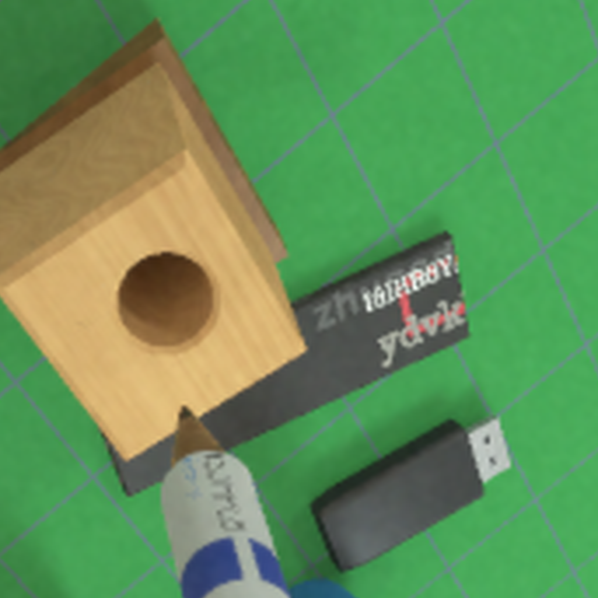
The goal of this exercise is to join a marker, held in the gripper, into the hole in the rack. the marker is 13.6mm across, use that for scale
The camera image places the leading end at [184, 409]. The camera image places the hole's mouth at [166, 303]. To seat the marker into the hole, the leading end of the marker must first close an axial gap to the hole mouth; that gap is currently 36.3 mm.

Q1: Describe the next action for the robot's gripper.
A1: It's lined up and straight, so guide it straight in.
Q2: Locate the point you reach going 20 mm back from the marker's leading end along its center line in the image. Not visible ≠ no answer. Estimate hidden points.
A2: [201, 474]
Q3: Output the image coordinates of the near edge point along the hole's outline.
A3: [155, 256]
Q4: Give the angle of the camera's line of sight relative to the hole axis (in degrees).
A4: 25.9
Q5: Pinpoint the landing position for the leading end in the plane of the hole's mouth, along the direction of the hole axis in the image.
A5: [159, 304]
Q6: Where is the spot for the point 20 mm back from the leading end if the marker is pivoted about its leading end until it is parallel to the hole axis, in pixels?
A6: [200, 477]
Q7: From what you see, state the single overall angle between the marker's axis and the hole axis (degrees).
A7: 1.9
